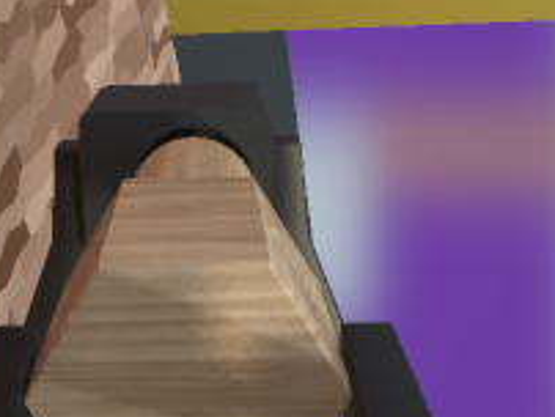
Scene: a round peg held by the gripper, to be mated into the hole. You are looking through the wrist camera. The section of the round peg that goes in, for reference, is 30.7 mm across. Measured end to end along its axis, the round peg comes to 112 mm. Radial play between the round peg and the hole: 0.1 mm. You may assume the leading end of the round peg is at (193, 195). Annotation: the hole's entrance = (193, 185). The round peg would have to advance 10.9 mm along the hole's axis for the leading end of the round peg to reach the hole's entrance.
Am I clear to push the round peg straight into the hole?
Yes. It's lined up and straight, so guide it straight in.
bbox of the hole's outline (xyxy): [134, 127, 252, 241]
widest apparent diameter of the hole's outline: 119 px
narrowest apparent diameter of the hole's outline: 114 px
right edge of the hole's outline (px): (253, 185)
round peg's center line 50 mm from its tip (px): (191, 260)
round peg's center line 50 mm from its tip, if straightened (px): (190, 259)
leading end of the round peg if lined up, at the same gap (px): (193, 195)
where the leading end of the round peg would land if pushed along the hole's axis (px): (194, 185)
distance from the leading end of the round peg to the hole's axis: 0 mm
